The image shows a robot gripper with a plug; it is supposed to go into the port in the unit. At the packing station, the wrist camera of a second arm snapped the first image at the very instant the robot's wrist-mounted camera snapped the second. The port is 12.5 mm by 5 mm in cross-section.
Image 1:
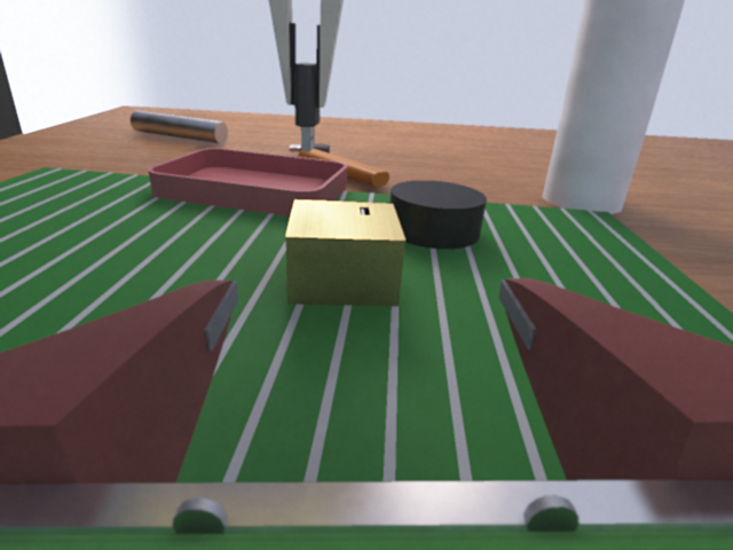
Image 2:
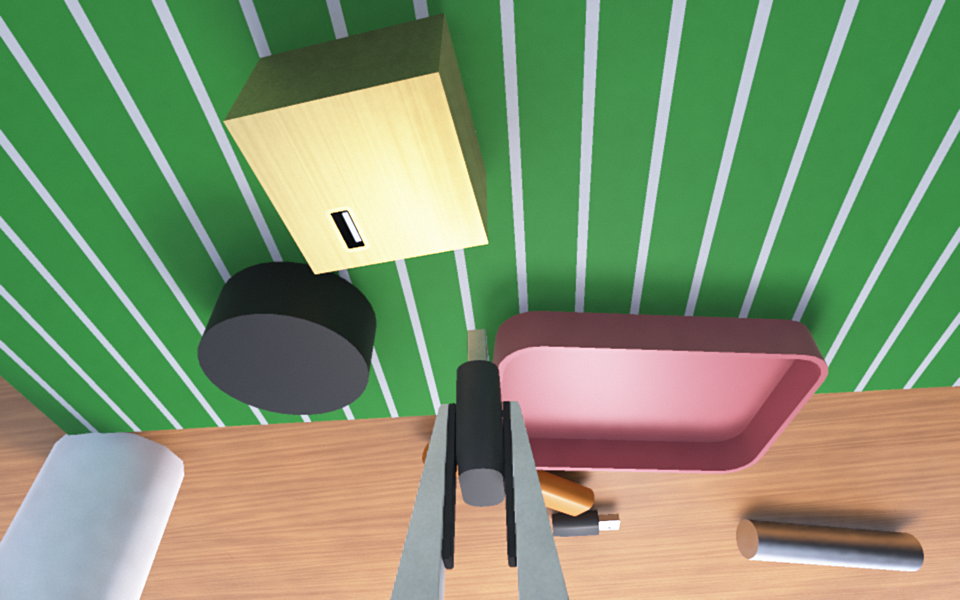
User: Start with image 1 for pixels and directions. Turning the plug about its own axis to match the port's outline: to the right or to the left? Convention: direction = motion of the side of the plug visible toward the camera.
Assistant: Right
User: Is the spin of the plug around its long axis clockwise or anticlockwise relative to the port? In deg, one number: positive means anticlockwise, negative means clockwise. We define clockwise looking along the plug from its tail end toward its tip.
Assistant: -8.7
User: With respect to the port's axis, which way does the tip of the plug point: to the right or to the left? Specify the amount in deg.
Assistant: 1.1 deg right
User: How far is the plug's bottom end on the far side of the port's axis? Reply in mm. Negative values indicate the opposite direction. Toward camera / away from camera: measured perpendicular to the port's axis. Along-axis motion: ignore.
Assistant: 26
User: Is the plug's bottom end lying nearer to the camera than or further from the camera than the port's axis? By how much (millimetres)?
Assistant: 26 mm further
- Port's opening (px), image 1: (364, 211)
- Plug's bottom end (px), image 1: (308, 149)
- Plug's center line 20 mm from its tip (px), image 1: (307, 107)
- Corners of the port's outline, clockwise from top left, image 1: (358, 206), (369, 207), (370, 215), (360, 215)
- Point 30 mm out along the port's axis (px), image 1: (368, 147)
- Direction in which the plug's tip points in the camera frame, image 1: [-0.04, 0.89, 0.46]
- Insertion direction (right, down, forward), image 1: [-0.06, 0.89, 0.45]
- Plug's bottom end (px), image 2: (478, 344)
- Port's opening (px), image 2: (348, 229)
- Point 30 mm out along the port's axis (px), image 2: (327, 316)
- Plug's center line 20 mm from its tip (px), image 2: (480, 411)
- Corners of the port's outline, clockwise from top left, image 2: (329, 212), (348, 209), (366, 246), (348, 249)
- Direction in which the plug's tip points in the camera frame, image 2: [-0.02, -0.72, 0.70]
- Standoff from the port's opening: 22 mm
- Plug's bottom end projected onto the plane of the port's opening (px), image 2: (478, 282)
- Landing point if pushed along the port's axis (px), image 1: (308, 192)
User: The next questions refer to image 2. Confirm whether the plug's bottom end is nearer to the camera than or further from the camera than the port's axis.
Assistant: Further
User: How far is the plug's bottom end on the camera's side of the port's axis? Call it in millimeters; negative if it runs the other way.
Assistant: -14
